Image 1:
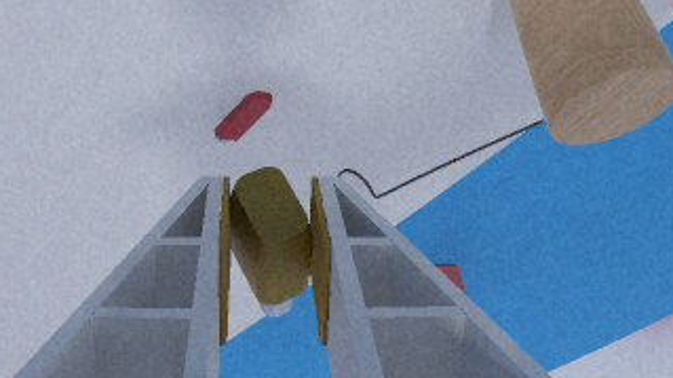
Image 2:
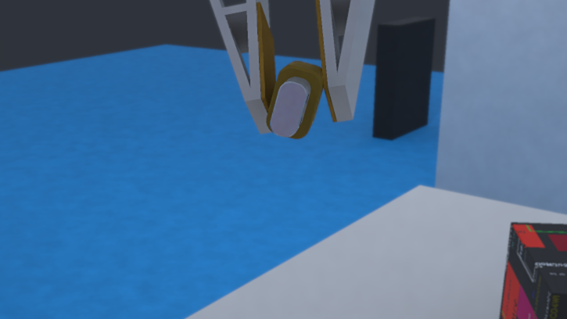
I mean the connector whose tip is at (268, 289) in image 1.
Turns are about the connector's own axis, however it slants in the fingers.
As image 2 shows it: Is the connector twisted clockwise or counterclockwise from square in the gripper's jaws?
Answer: clockwise

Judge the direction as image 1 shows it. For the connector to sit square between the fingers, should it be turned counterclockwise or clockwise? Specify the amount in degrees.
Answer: clockwise, 25.1 degrees

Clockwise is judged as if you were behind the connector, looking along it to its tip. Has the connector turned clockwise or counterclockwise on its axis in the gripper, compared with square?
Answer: counterclockwise

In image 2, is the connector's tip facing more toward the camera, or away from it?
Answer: toward

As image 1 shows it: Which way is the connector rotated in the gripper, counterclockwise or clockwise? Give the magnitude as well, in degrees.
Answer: counterclockwise, 25.1 degrees
